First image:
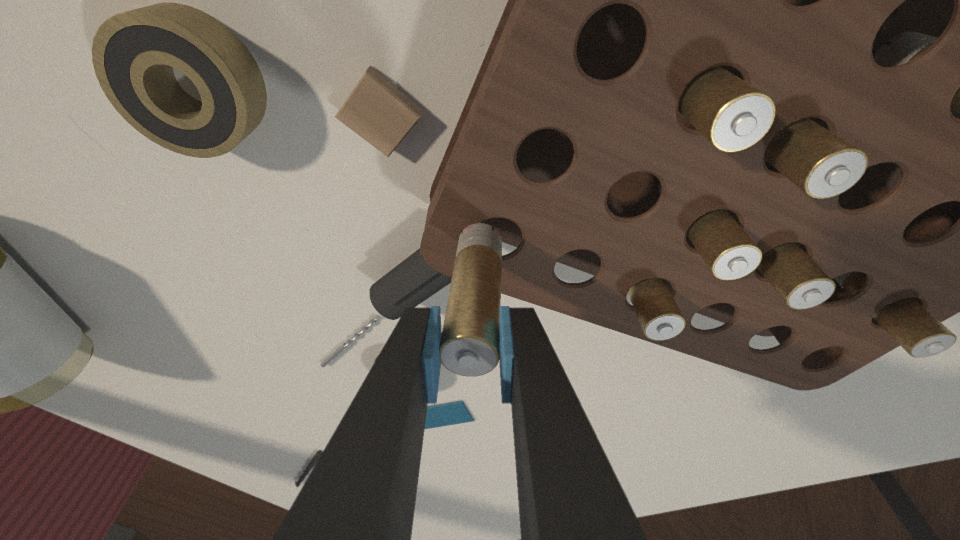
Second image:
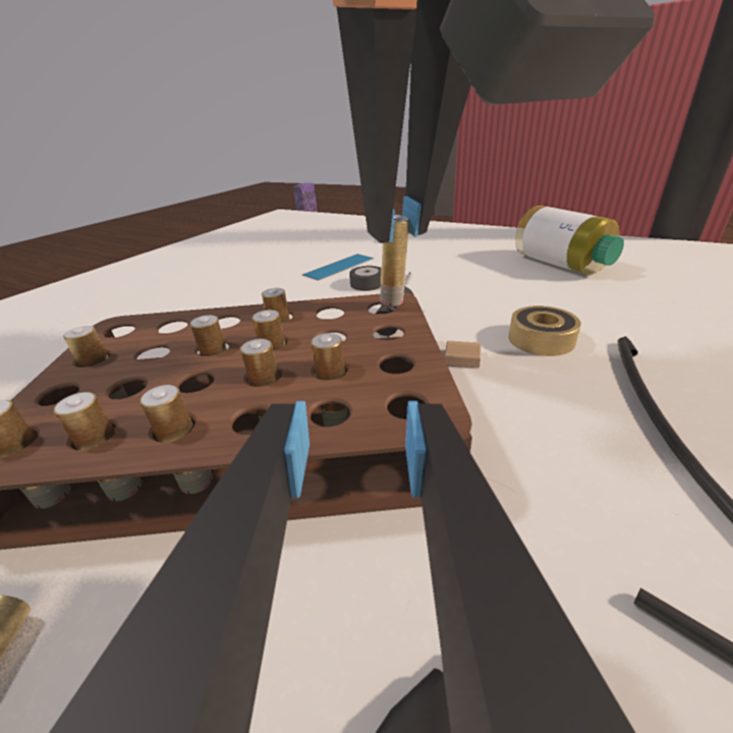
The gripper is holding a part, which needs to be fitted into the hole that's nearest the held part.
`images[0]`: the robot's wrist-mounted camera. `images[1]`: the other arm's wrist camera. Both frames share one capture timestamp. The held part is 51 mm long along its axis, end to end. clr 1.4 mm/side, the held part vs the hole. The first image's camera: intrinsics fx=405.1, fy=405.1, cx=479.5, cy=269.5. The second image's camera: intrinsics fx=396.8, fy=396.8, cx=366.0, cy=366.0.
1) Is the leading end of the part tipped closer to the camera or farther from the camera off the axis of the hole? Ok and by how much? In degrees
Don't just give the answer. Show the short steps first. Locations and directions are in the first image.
Leading end at [480, 241]
50 mm back along its center line: [468, 358]
If it were straight, that would be at [480, 367]
The difference has a component of 9.1 px closer to the camera
At about 2.6 px/mm, that's 9.1 / 2.6 = 3.5 mm
Its back end leans asin(3.5 / 50) = 4° that way, so its leading end points farther from the camera
Final answer: 4° farther
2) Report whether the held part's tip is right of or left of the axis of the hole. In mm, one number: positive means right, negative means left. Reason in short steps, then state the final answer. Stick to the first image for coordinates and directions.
Leading end at [480, 241], hole at [497, 240]
Gap along the axis ≈ 3.2 mm
Pushed straight in, it lands at [480, 235]
Its miss has a component of 16.8 px left
Scale that way ≈ 2.96 px/mm
Offset = 16.8 / 2.96 = 5.7 mm
Final answer: -5.7
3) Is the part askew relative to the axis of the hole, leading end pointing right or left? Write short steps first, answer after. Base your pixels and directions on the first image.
Leading end at [480, 241]
50 mm back along its center line: [468, 358]
If it were straight, that would be at [480, 367]
The difference has a component of 11.4 px left
At about 4.26 px/mm, that's 11.4 / 4.26 = 2.7 mm
Its back end leans asin(2.7 / 50) = 3° that way, so its leading end points right
Final answer: Right
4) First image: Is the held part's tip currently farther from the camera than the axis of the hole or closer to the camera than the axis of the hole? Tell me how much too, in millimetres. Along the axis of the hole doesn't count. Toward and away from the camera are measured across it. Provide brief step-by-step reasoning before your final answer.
The first image: leading end at [480, 241], hole at [497, 240]
The second image: leading end at [391, 301], hole at [381, 307]
Let g be the gap along the axis, d the offset away from the first image's camera, and s the offset to the right in the first image
s ≈ -5.7 mm
In the first image it looks 0.1 mm out along the axis: 0.6 g + 0.8 d + 0.03 s = 0.1
In the second image it looks 3.4 mm out along the axis: 0.91 g + 0.36 d - 0.22 s = 3.4
Solving: g = 3.2 mm, d = -2.0 mm
Final answer: 2.0 mm closer
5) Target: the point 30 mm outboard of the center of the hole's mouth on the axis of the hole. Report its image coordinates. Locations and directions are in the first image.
[500, 303]
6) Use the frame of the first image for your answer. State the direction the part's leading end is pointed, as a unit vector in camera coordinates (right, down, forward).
[0.06, -0.60, 0.80]
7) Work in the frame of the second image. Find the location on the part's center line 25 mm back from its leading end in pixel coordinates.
[393, 262]
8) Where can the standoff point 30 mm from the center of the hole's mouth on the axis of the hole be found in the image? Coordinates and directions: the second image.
[380, 260]
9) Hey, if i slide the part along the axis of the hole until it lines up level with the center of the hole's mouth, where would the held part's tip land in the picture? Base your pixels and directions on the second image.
[391, 306]
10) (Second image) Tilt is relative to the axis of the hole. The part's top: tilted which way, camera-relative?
Toward the camera.
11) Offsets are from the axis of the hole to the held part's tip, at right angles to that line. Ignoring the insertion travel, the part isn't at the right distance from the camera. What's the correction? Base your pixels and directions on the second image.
Bring it closer to the camera.
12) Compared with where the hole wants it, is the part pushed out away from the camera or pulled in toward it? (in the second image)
Pushed out
